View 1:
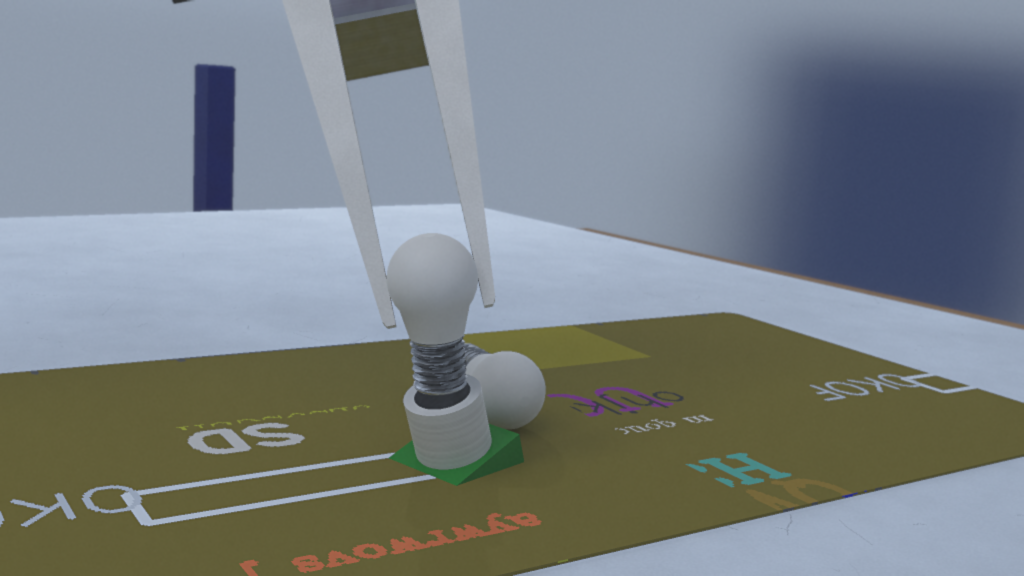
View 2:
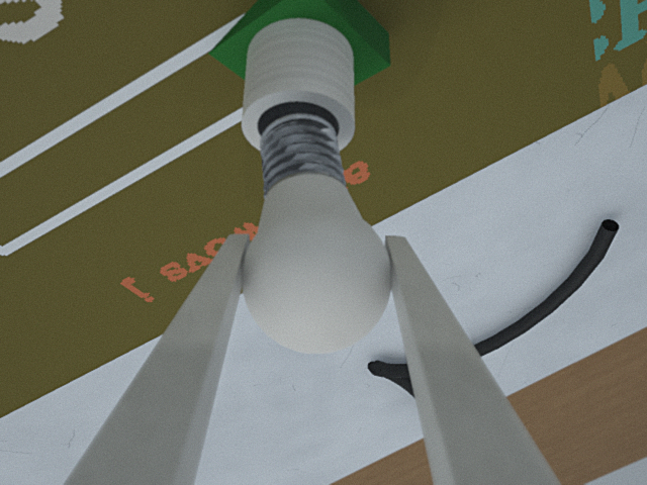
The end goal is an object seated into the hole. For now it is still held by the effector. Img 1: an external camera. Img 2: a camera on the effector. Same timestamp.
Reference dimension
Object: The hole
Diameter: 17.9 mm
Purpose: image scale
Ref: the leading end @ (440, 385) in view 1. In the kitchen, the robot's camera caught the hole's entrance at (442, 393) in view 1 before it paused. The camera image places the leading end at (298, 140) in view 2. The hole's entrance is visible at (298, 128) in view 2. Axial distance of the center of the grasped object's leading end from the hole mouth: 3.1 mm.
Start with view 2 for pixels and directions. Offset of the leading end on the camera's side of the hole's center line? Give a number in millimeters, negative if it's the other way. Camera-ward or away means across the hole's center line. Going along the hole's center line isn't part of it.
0.0
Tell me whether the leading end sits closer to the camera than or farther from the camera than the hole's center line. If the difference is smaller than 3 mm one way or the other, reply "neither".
neither
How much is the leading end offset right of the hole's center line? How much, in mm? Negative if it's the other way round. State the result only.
0.1
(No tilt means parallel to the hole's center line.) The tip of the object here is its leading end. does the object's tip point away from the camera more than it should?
yes
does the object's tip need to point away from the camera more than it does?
no
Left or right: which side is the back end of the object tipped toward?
Right
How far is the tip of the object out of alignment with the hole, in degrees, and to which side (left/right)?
7 degrees, left
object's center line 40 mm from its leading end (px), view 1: (431, 262)
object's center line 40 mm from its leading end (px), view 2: (320, 302)
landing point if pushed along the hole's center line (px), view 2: (298, 128)
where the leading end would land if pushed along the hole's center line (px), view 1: (442, 393)
